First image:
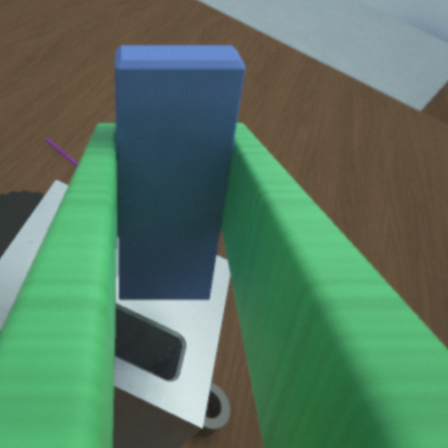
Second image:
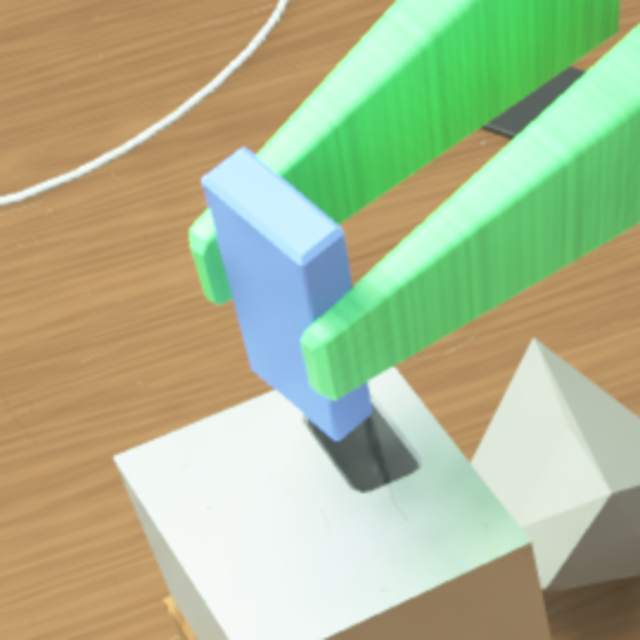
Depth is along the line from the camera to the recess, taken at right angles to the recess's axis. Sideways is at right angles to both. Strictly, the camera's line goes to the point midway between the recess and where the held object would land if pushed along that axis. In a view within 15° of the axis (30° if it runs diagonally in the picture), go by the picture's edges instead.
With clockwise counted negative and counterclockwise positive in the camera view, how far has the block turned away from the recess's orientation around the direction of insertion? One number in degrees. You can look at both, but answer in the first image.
+16.9°

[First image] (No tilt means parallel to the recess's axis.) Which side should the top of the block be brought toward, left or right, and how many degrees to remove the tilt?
Right, 19.1°

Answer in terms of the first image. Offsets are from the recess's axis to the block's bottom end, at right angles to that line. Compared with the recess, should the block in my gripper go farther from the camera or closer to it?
It should go closer to the camera.

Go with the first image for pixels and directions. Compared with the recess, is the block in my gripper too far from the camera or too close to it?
It's too far from the camera.

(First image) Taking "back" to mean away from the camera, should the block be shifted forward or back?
forward
